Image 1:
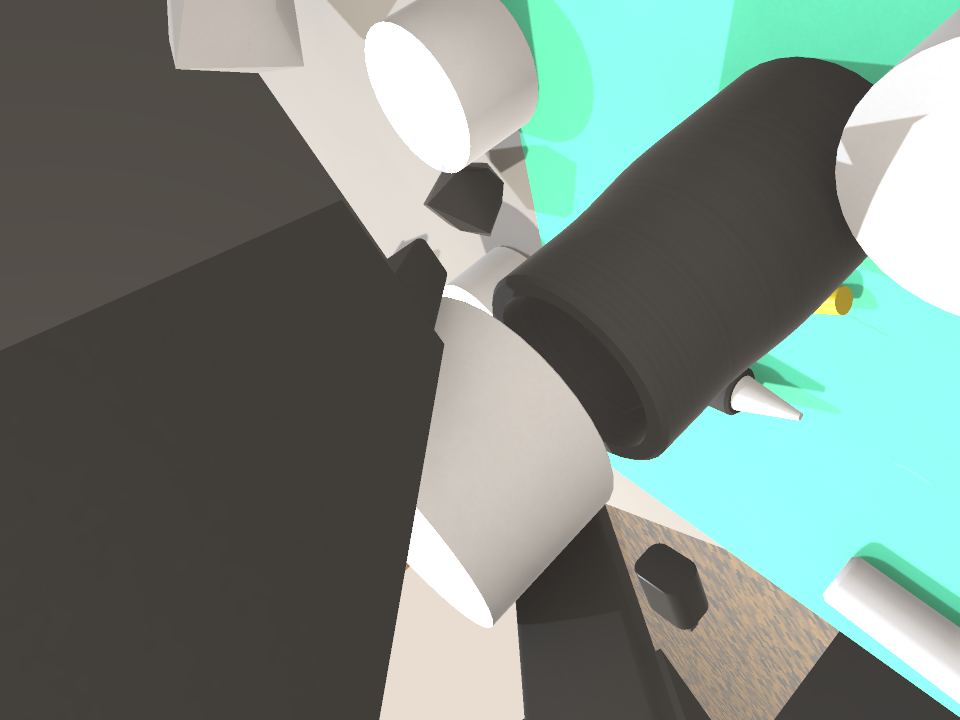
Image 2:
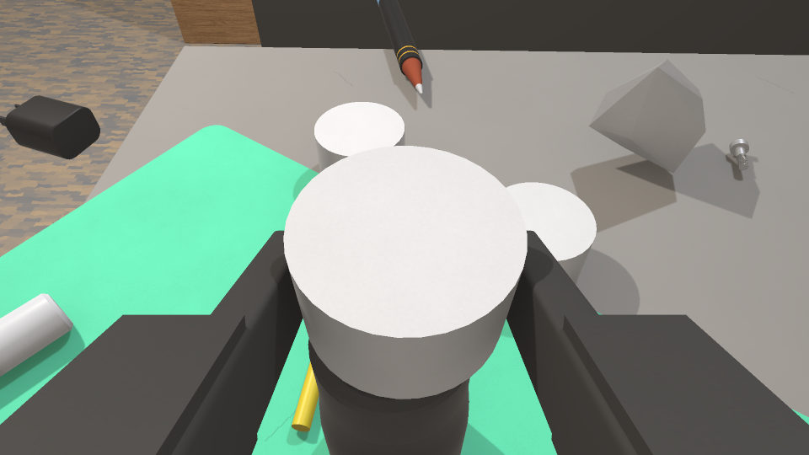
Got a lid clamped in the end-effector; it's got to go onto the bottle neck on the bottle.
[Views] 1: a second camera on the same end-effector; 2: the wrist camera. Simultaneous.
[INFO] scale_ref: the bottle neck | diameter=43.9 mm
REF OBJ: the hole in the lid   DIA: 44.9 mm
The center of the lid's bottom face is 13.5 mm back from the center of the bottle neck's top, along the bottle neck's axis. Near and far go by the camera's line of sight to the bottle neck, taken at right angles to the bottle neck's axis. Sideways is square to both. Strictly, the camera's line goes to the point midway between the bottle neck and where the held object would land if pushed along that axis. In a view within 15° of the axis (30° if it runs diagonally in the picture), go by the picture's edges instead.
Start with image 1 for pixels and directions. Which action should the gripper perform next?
Tilt the lid's tail end 4° away from the camera, pivoting on its leading end. Shift the lid 0.003 m down in the image. Then guide it straight on.
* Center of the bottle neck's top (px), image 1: (570, 373)
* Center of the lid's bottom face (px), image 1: (507, 405)
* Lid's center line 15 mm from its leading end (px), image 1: (448, 460)
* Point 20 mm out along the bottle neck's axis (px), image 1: (494, 443)
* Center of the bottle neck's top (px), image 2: (392, 334)
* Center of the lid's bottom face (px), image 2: (404, 301)
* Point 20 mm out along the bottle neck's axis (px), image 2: (390, 289)
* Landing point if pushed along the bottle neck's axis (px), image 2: (404, 330)
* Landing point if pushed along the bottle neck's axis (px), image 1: (558, 360)
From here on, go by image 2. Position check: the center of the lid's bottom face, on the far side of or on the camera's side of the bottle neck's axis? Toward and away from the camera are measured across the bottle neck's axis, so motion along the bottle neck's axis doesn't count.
Far side
